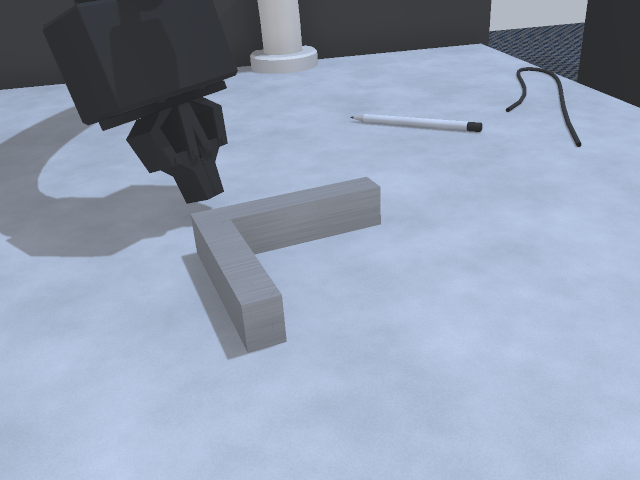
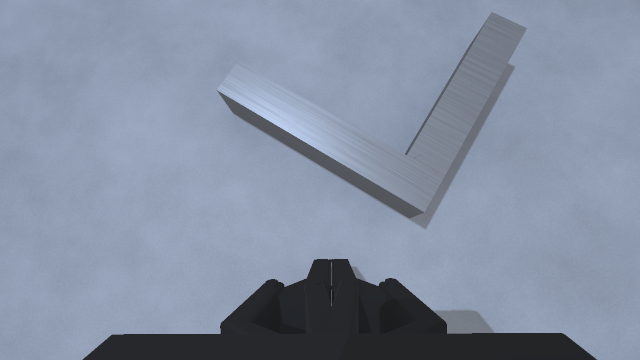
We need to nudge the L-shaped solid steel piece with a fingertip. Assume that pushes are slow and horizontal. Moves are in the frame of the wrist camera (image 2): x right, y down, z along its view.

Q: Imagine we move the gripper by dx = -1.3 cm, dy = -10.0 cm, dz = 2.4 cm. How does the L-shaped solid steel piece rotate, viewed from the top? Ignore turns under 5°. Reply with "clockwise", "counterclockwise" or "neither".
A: clockwise
